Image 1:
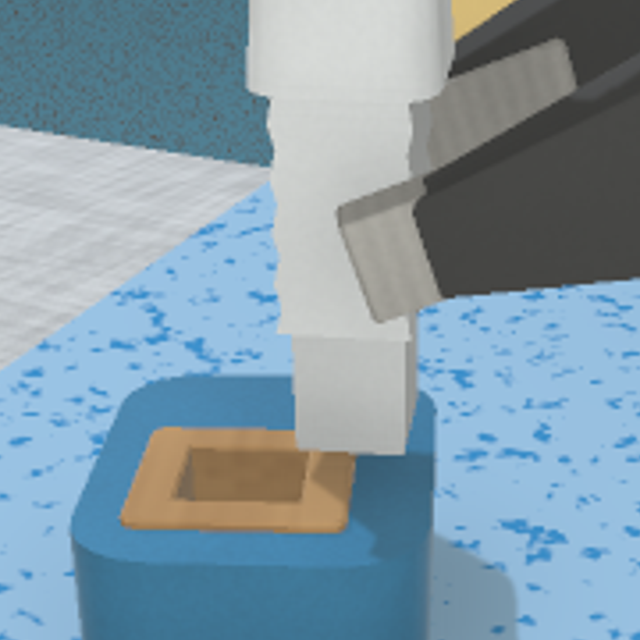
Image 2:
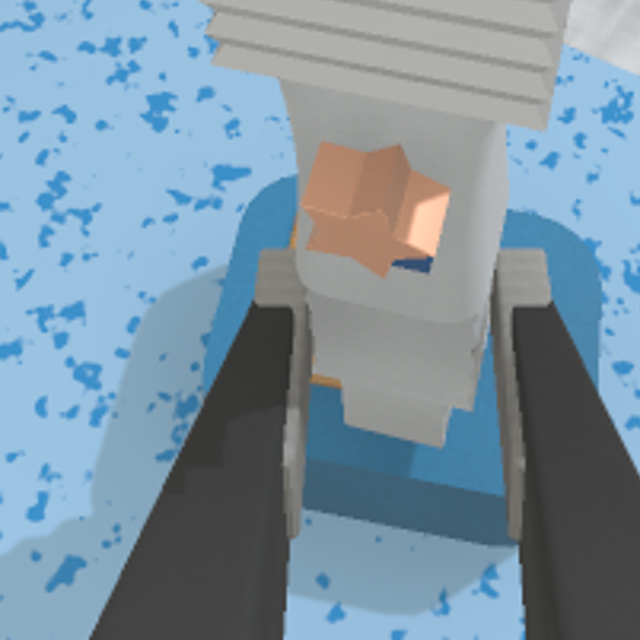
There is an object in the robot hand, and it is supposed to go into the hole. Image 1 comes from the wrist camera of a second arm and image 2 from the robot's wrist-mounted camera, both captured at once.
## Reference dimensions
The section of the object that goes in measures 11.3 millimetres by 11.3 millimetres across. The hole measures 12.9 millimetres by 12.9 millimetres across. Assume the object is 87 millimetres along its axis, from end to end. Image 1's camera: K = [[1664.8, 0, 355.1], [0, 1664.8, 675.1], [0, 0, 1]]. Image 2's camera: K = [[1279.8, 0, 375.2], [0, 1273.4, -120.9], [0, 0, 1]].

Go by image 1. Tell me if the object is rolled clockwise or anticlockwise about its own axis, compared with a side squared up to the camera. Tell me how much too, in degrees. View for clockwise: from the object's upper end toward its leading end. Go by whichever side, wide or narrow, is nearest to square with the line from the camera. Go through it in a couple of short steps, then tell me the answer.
Across its leading end, its midline runs from (308, 423) to (408, 429)
Square to the camera, that would run from (307, 427) to (408, 426)
So it's rolled about 9° clockwise
So: clockwise, 9°
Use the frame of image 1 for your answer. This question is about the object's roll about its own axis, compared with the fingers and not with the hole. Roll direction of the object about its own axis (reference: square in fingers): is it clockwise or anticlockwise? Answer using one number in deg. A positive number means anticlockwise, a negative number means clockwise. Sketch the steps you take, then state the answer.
Across its leading end, its midline runs from (308, 423) to (408, 429)
Square in the fingers, that would run from (307, 429) to (408, 423)
So it's rolled about 14° clockwise
So: -14
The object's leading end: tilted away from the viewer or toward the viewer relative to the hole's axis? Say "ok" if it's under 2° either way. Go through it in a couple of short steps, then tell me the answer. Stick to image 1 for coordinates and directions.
Leading end at (358, 426)
30 mm back along its center line: (354, 149)
If it were straight, that would be at (356, 139)
The difference has a component of 8.5 px toward the viewer
At about 2.83 px/mm, that's 8.5 / 2.83 = 3.0 mm
Its upper end leans asin(3.0 / 30) = 6° that way, so its leading end points away from the viewer
So: away
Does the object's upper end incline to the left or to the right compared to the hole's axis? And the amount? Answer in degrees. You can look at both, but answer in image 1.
left, 1°
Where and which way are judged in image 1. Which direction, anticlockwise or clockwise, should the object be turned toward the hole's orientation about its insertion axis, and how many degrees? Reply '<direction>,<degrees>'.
anticlockwise,5
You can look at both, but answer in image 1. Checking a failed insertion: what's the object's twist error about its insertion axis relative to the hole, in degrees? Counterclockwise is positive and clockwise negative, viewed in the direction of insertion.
-5°
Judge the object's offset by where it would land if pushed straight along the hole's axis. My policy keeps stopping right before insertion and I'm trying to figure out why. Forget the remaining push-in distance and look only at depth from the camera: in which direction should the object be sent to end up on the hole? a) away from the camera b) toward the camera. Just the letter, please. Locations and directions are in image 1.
b
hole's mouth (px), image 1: (243, 472)
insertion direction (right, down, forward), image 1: [0.00, 0.84, 0.54]
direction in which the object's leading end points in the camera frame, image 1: [0.01, 0.79, 0.62]
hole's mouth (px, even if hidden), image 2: (370, 298)
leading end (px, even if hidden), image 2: (405, 390)
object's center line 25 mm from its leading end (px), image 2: (404, 287)
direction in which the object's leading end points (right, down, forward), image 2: [0.02, 0.71, 0.71]
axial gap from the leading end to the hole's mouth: 2.8 mm
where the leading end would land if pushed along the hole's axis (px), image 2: (402, 399)
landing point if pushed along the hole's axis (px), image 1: (358, 451)
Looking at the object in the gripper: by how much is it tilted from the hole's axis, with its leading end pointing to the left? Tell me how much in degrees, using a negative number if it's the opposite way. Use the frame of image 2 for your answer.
-6
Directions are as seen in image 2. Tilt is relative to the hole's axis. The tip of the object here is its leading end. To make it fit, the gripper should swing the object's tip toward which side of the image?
Left
